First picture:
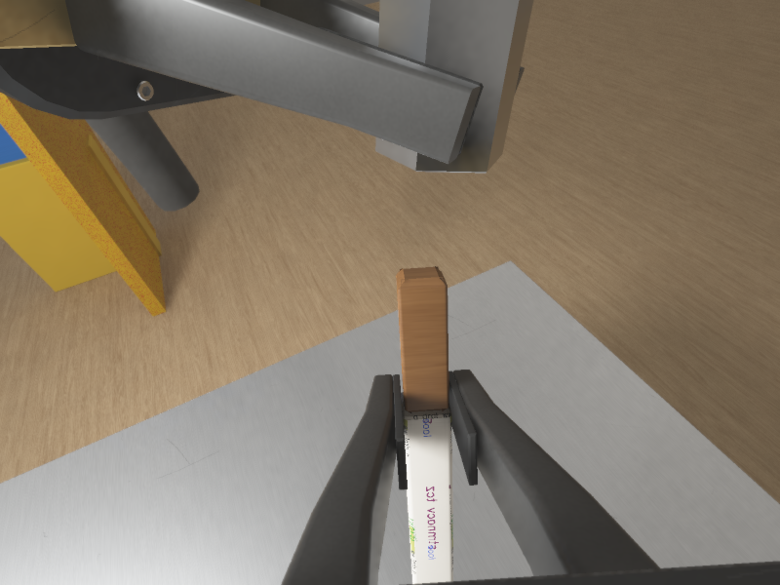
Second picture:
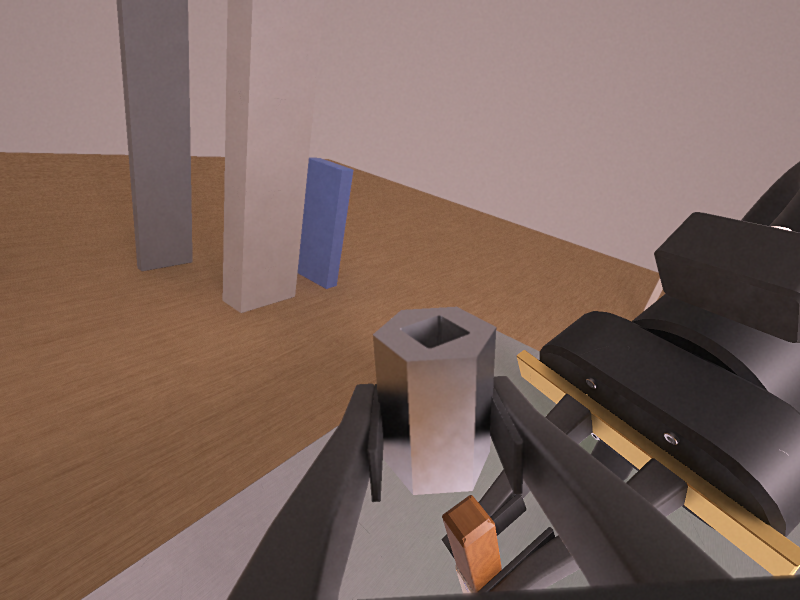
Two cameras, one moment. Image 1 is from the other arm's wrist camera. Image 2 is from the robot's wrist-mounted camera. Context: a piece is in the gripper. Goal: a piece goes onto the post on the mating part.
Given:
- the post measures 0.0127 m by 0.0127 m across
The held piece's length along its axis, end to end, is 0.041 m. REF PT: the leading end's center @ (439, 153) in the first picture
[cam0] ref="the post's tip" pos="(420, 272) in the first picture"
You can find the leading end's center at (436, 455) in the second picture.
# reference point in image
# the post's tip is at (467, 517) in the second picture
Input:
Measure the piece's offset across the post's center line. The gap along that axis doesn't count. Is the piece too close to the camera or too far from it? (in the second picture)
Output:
Too far

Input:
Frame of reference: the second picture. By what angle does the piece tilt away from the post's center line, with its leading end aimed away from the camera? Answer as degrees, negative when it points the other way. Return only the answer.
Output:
-11

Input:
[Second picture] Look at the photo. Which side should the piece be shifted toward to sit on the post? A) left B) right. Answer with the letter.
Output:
B

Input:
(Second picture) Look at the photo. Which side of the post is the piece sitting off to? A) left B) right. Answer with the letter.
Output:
A

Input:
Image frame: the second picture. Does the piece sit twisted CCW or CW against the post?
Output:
It sits twisted 4° CCW.

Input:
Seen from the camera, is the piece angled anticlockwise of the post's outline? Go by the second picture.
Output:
Yes

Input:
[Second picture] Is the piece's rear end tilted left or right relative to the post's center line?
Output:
right

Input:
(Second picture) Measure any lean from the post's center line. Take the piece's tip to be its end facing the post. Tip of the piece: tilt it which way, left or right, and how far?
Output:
11° to the right
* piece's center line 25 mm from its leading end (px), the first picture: (454, 32)
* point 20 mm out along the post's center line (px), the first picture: (417, 195)
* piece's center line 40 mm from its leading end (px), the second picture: (434, 334)
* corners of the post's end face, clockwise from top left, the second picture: (444, 513), (470, 495), (490, 520), (464, 541)
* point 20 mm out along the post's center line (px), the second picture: (459, 483)
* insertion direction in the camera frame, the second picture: [0.21, 0.79, 0.58]
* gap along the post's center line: 29.2 mm
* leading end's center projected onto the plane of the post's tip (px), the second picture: (450, 506)
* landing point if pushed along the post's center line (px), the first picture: (441, 268)

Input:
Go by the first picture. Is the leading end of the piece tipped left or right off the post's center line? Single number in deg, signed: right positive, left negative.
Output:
-7
